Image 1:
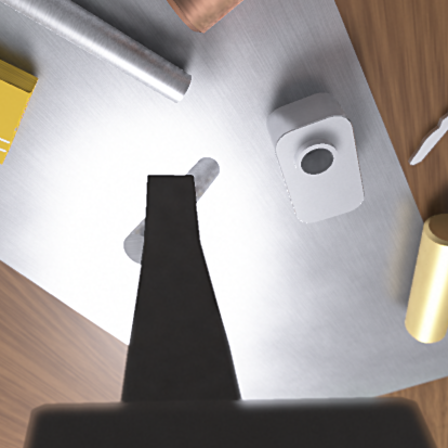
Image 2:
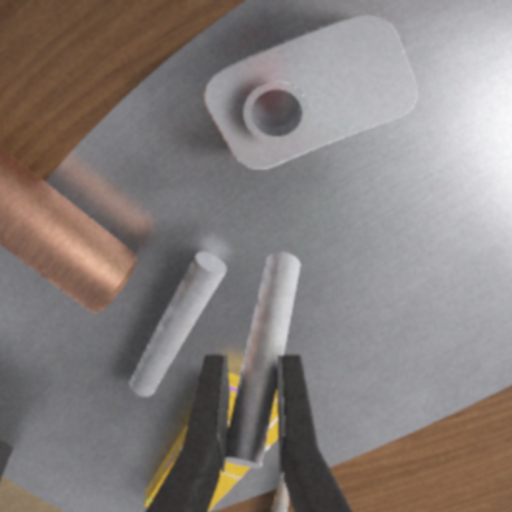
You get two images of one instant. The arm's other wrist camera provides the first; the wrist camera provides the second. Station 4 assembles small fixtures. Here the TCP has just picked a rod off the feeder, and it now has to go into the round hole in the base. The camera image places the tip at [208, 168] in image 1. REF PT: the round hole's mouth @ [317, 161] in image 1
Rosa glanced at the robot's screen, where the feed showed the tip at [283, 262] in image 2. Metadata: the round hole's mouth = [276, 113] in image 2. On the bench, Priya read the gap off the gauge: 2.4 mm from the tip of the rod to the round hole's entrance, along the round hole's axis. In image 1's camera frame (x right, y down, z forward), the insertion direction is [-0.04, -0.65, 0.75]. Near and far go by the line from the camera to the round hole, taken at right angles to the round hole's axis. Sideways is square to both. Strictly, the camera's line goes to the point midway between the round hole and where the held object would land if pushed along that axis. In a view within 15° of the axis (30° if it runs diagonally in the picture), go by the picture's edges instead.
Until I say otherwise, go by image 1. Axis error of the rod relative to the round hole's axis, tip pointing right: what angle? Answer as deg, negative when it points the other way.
18
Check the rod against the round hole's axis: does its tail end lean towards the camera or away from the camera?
Towards
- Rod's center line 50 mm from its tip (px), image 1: [153, 232]
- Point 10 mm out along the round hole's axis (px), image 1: [324, 177]
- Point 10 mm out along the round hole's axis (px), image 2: [277, 119]
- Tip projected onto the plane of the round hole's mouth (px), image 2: [283, 258]
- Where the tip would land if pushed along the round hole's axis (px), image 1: [207, 164]
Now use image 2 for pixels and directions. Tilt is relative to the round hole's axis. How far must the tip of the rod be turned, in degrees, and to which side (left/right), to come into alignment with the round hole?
14 degrees, left
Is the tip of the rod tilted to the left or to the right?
The tip is tilted to the right.
